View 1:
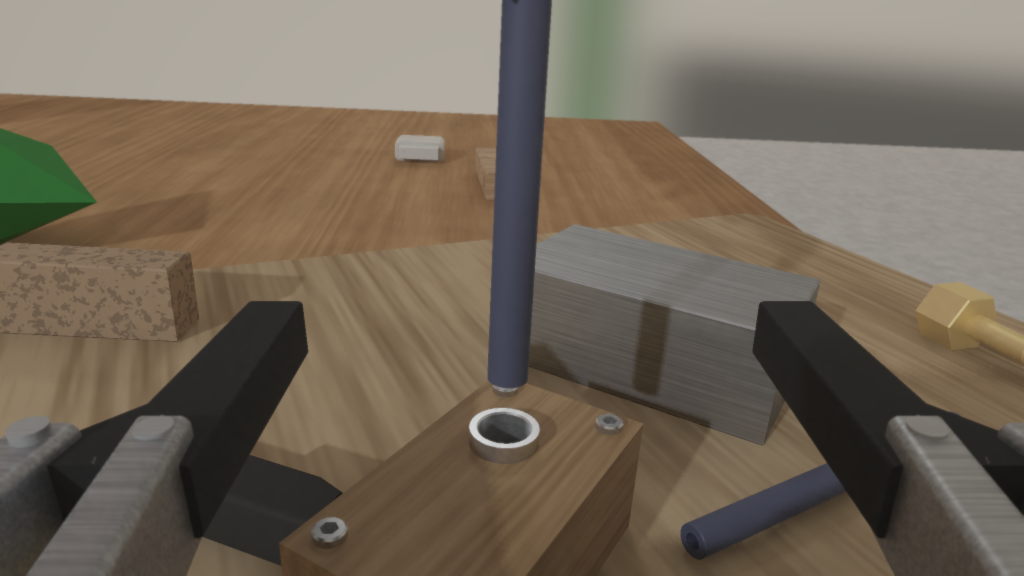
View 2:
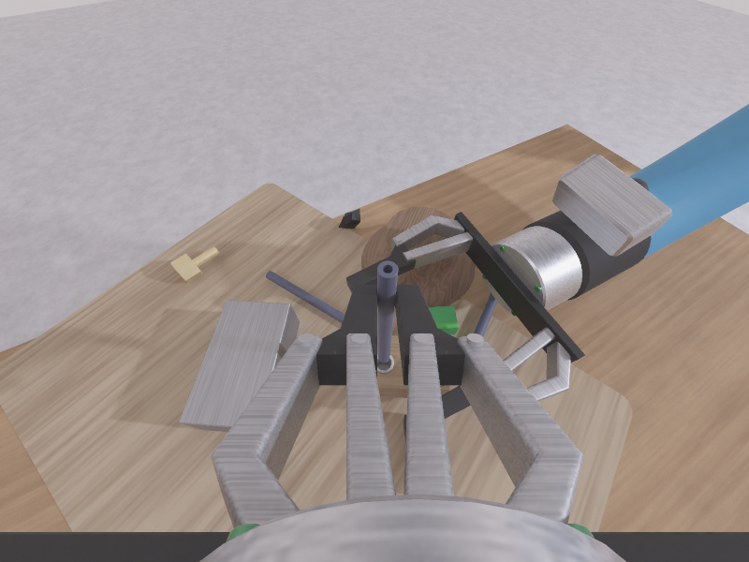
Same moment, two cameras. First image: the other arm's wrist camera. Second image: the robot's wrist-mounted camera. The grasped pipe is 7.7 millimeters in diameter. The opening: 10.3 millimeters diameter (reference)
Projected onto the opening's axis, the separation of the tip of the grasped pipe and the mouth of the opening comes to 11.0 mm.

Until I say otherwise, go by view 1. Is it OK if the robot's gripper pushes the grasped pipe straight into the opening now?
Yes. It's lined up and straight, so push it straight in.
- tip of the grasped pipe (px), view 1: [507, 377]
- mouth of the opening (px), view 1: [504, 427]
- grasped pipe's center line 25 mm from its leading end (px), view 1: [514, 253]
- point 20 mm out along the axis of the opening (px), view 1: [509, 335]
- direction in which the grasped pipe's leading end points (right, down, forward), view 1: [-0.05, 0.92, 0.39]
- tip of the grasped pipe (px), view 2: [383, 356]
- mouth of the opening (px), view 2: [383, 362]
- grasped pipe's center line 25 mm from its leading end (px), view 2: [384, 342]
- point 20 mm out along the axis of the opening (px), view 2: [384, 352]
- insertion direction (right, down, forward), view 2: [0.00, 0.55, 0.84]
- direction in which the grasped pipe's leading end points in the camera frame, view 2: [0.00, 0.54, 0.84]
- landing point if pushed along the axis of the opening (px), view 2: [383, 362]
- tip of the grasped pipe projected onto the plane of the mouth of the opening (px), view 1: [504, 426]
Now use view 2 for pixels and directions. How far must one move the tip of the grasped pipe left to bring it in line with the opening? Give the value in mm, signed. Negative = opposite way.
-0.1
